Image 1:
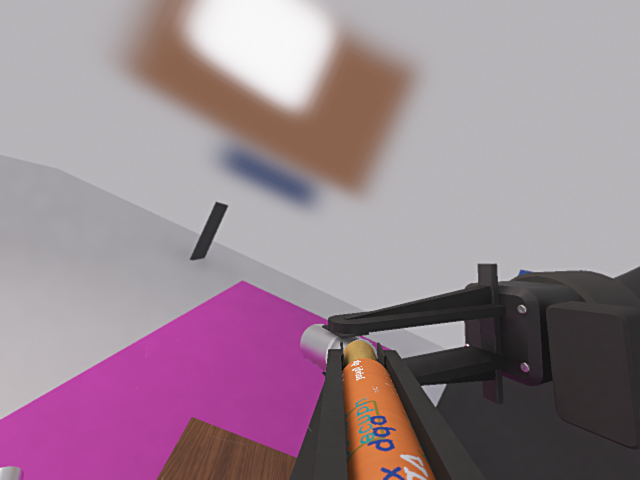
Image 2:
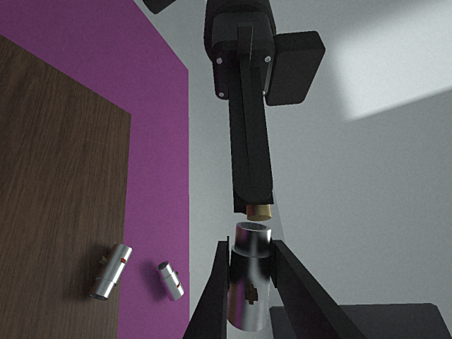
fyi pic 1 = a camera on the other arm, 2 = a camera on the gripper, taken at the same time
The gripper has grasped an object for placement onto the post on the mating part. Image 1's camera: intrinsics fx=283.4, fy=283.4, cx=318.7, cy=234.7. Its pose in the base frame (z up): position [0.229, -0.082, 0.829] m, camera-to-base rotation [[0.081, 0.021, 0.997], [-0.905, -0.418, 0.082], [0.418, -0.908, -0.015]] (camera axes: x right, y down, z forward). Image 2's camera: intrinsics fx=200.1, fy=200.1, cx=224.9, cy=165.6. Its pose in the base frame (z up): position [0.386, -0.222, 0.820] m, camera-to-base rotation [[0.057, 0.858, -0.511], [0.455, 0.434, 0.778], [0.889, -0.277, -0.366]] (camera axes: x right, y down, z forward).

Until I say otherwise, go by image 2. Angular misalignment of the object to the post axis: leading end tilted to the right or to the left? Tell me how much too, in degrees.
Right, 9 deg

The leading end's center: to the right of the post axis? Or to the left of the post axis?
Left

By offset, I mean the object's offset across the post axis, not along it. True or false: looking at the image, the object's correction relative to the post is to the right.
True

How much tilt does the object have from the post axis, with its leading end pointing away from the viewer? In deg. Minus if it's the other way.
-26

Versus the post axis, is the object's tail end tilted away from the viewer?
Yes

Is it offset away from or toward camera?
Toward

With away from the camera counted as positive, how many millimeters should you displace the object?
1.6 mm
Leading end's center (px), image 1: (360, 362)
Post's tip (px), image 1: (358, 357)
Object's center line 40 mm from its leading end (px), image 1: (324, 346)
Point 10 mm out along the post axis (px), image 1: (357, 349)
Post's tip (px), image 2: (258, 218)
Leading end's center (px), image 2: (253, 225)
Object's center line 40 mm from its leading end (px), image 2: (247, 298)
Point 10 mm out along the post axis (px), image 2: (260, 236)
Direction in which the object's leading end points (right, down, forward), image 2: [0.09, -1.00, 0.04]
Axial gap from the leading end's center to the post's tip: 4.5 mm
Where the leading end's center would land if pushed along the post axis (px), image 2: (252, 217)
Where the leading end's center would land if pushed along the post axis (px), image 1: (361, 366)

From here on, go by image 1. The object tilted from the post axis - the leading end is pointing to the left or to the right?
Right
